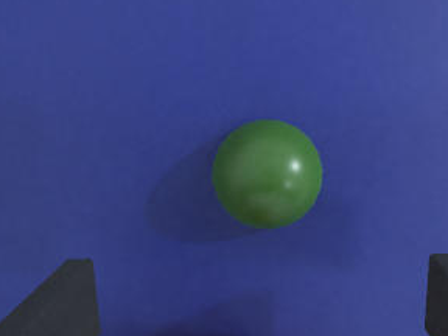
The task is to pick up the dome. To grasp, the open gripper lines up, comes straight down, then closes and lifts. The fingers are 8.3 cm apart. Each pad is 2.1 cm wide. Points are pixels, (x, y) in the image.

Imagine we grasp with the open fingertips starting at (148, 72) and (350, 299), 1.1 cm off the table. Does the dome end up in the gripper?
No
